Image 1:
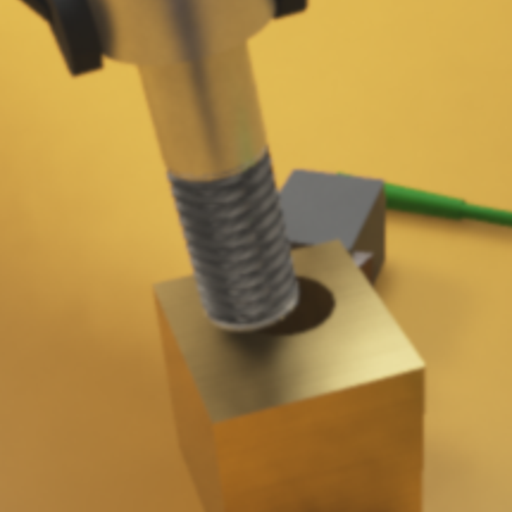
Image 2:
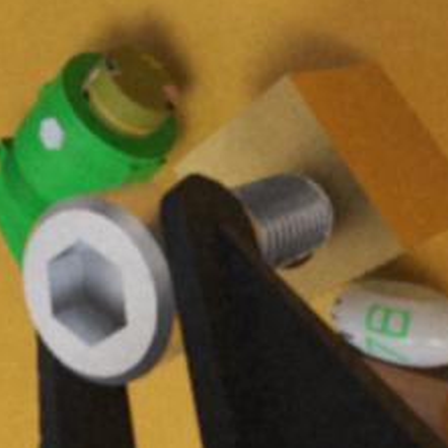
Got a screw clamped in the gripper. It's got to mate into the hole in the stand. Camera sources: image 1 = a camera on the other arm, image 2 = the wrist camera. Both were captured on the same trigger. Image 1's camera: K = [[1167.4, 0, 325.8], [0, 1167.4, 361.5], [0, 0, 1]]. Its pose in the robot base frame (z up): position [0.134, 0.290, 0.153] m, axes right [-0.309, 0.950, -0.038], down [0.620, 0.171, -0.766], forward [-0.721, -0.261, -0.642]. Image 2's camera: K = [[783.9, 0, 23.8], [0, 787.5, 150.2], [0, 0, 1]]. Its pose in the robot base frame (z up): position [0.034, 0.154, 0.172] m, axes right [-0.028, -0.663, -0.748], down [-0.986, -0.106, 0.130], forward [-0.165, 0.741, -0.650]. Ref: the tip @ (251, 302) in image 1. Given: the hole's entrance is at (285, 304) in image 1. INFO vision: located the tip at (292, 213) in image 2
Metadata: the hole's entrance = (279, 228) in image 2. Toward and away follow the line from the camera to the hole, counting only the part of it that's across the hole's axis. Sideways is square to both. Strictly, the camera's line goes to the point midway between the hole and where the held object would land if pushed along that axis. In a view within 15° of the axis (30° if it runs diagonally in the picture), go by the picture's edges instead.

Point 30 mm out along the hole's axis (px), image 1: (273, 141)
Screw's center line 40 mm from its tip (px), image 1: (197, 73)
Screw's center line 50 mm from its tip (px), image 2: (140, 272)
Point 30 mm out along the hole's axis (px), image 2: (183, 262)
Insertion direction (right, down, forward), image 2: [0.75, -0.13, 0.65]
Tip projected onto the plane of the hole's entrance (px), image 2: (299, 211)
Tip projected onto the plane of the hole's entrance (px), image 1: (253, 315)
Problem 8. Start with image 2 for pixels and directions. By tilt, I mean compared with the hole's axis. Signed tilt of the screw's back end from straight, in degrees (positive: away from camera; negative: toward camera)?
-6.3°
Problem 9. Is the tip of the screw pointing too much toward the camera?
No
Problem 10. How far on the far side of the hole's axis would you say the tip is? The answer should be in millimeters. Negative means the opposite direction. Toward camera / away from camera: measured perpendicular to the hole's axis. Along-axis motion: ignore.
-5.6
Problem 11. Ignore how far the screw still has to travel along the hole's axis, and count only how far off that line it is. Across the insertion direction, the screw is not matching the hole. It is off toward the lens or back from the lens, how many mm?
Toward the lens, 5.6 mm.
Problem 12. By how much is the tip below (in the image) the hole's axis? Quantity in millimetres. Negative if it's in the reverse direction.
-1.7
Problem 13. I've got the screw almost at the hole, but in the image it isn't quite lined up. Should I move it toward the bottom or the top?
bottom
